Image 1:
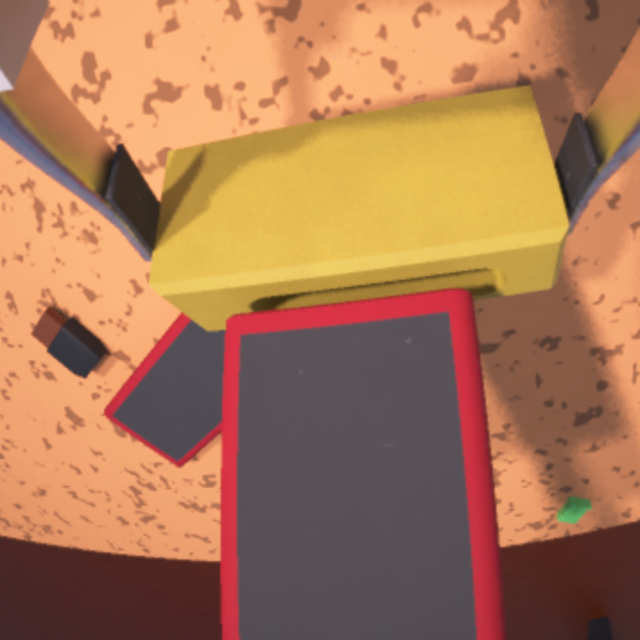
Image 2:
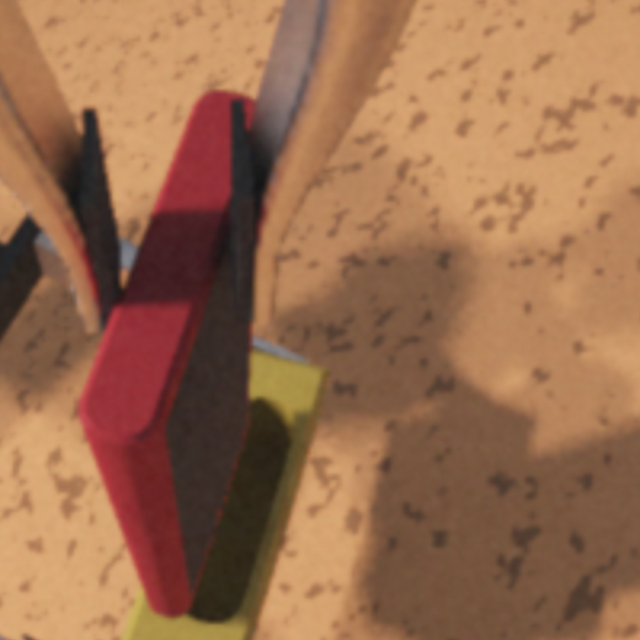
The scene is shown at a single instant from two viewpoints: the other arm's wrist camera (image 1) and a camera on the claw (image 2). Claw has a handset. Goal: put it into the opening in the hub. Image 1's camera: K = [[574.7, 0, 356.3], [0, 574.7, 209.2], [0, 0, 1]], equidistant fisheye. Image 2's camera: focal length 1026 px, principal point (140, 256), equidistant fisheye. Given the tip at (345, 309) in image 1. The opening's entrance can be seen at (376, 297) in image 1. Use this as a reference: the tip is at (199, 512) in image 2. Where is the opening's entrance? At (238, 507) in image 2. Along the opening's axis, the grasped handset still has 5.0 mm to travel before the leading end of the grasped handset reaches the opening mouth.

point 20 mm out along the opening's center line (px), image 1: (381, 387)
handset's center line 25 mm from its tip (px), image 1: (350, 431)
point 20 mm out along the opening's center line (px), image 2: (240, 481)
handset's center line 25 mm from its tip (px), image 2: (196, 479)
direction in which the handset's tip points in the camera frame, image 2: [0.07, 0.50, 0.87]
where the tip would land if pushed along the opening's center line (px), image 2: (199, 517)
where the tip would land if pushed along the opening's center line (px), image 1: (344, 286)
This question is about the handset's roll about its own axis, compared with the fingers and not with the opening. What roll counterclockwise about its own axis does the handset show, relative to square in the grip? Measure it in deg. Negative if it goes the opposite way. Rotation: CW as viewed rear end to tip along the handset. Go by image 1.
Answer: -20
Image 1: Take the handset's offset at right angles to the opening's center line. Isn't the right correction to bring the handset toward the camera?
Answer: No
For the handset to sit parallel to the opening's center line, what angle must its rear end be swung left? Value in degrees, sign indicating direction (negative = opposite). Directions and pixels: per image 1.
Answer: 0
